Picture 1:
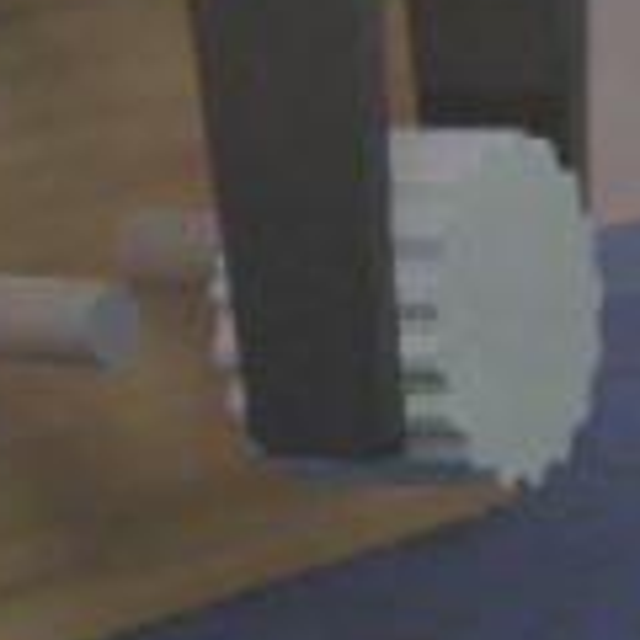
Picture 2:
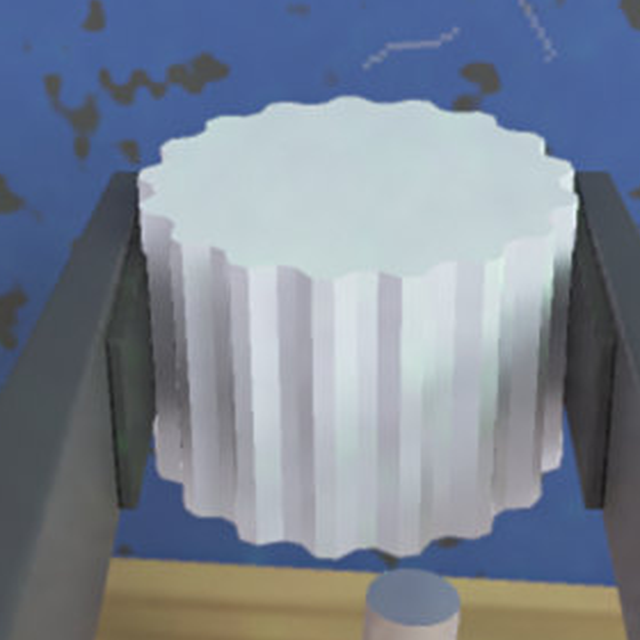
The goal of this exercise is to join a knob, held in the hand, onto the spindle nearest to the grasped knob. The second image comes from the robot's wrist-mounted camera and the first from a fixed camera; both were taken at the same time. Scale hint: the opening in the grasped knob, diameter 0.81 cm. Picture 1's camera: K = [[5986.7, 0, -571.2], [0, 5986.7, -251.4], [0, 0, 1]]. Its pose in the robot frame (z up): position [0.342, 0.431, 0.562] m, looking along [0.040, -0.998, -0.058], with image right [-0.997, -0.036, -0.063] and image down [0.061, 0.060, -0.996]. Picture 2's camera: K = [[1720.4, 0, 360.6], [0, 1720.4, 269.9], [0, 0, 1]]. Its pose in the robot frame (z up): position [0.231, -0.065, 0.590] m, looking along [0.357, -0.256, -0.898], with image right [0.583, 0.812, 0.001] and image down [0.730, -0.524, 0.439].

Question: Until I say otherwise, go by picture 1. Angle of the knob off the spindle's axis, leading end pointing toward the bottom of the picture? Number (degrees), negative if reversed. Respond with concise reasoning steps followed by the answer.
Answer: Leading end at x=301, y=304
20 mm back along its center line: x=500, y=309
If it were straight, that would be at x=492, y=316
The difference has a component of 8.2 px toward the top of the picture
At about 11.43 px/mm, that's 8.2 / 11.43 = 0.7 mm
Its back end leans asin(0.7 / 20) = 2° that way, so its leading end points toward the bottom of the picture
Answer: 2
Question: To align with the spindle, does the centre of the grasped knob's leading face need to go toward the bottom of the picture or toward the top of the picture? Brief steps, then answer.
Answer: Leading end at x=301, y=304, spindle at x=115, y=325
Gap along the axis ≈ 16.4 mm
Pushed straight on, it lands at x=150, y=294
Its miss has a component of 32.6 px toward the top of the picture
Scale that way ≈ 10.98 px/mm
Offset = 32.6 / 10.98 = 3.0 mm
Answer: down
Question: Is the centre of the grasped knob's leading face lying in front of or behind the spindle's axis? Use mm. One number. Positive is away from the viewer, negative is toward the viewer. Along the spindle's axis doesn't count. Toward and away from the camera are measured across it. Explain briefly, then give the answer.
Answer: Picture 1: leading end at x=301, y=304, spindle at x=115, y=325
Picture 2: leading end at x=357, y=435, spindle at x=413, y=597
Let g be the gap along the axis, d the offset away from picture 1's camera, and s the offset downward in picture 1
s ≈ -3.0 mm
In picture 1 it looks 16.5 mm out along the axis: 0.82 g + 0.58 d = 16.5
In picture 2 it looks -5.6 mm across the axis (right is positive): -0.99 d + 0.1 s = -5.6
Solving: g = 16.3 mm, d = 5.4 mm
Answer: 5.4
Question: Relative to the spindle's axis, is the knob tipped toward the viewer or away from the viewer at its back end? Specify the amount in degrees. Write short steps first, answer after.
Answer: Leading end at x=301, y=304
20 mm back along its center line: x=500, y=309
If it were straight, that would be at x=492, y=316
The difference has a component of 8.1 px away from the viewer
At about 6.11 px/mm, that's 8.1 / 6.11 = 1.3 mm
Its back end leans asin(1.3 / 20) = 4° that way, so its leading end points toward the viewer
Answer: 4° away
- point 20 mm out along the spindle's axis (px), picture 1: x=299, y=337
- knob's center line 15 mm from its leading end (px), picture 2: x=357, y=264
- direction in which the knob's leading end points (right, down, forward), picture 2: [0.00, 0.89, 0.46]
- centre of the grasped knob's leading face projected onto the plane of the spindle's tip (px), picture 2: x=343, y=607
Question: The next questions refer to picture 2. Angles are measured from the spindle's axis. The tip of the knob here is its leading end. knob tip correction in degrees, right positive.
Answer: -4
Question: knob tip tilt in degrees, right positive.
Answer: 4
